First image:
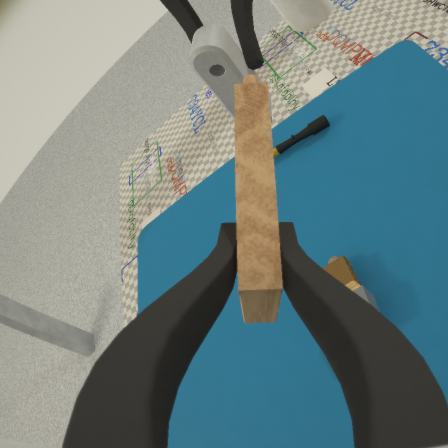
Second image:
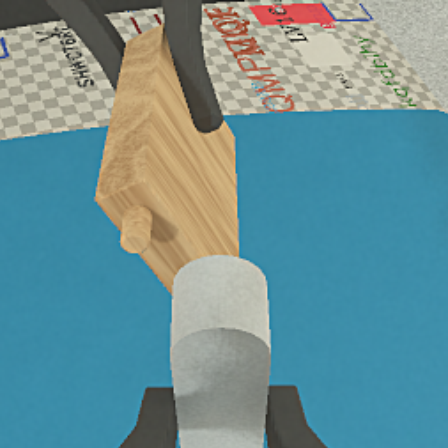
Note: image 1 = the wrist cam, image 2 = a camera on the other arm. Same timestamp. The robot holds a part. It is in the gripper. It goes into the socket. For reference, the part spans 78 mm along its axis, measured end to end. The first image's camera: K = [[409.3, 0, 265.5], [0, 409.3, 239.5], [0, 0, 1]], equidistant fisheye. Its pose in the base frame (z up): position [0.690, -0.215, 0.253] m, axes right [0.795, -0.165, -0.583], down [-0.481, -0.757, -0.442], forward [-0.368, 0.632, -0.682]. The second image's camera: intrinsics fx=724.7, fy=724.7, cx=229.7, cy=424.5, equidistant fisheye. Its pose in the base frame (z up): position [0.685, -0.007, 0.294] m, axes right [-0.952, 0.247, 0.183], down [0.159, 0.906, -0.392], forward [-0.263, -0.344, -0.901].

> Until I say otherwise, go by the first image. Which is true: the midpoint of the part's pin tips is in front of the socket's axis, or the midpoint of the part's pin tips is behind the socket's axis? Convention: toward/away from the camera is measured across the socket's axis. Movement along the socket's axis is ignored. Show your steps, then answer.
The first image: tip at (251, 103), socket at (234, 93)
The second image: tip at (171, 290), socket at (215, 343)
Let g be the gap along the axis, d the offset away from the first image's camera, and s the offset to the right in the first image
s ≈ 6.6 mm
In the first image it looks 3.9 mm out along the axis: 0.69 g + 0.73 d - 0.02 s = 3.9
In the second image it looks 10.5 mm out along the axis: 0.81 g - 0.51 d - 0.29 s = 10.5
Solving: g = 11.8 mm, d = -5.6 mm
Answer: in front
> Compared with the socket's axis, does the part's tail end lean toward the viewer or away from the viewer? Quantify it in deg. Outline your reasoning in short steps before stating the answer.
If it were straight, the part would be seen about 45° from end-on
It's seen about 48° from end-on
Its tail end leans 48 - 45 = 3° away from the viewer, so its tip points toward the viewer
Answer: 3° away
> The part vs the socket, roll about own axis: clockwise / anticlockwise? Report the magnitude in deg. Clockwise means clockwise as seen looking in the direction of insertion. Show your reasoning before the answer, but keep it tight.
Across its tip, its midline runs from (244, 104) to (258, 103)
Matched to the socket, that would run from (244, 106) to (257, 101)
So it's rolled about 26° clockwise
Answer: 26° clockwise
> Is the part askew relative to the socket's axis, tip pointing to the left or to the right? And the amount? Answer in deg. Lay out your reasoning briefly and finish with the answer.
Tip at (251, 103)
50 mm back along its center line: (256, 223)
If it were straight, that would be at (251, 219)
The difference has a component of 5.5 px to the right
At about 3.2 px/mm, that's 5.5 / 3.2 = 1.7 mm
Its tail end leans asin(1.7 / 50) = 2° that way, so its tip points to the left
Answer: 2° left
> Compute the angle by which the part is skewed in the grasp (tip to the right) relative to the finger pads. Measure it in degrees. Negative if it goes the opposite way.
-2
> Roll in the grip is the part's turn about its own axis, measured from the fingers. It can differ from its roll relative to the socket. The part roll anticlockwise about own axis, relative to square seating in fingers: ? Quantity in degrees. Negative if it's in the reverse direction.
0
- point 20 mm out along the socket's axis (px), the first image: (232, 129)
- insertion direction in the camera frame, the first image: [-0.02, -0.90, 0.44]
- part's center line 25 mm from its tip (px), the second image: (175, 209)
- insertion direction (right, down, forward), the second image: [0.02, 0.87, -0.49]
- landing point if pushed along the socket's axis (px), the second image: (169, 339)
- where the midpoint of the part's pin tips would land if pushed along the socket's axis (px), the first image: (251, 83)
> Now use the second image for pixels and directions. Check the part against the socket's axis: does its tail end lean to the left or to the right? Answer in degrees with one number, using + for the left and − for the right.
0
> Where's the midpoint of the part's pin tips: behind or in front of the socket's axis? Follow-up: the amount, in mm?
1.3 mm in front
